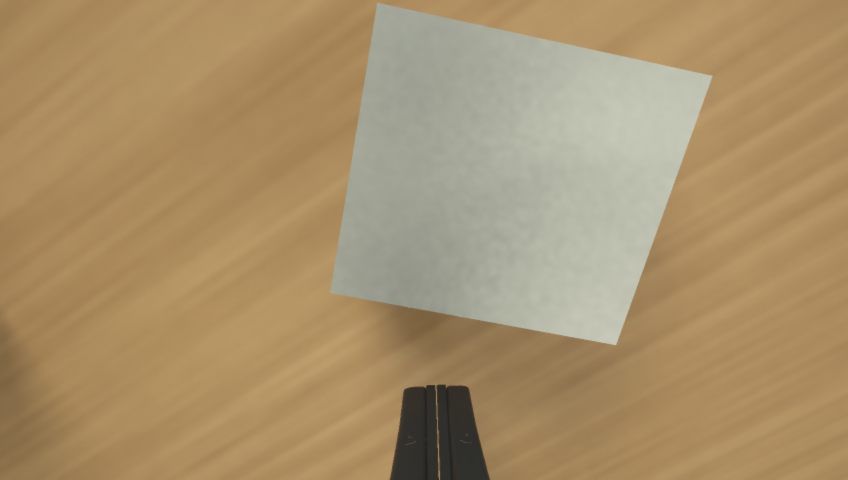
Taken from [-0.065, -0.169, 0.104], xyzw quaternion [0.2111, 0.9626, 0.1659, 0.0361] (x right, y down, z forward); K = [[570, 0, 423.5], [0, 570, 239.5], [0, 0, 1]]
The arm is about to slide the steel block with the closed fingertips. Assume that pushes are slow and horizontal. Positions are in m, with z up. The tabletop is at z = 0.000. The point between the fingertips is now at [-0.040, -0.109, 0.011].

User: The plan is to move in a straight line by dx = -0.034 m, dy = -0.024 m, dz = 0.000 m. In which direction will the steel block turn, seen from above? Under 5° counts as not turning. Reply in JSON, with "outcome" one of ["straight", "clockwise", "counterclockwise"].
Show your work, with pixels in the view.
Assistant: The push goes from [436, 395] to [561, 214].
In the view, it goes mostly up.
The center of mass is at [497, 171]. Projected to the push's height, it's at [495, 167].
The push's line passes right of the center of mass.
Pushing up, right of the center of mass, turns it counterclockwise.
Answer: {"outcome": "counterclockwise"}
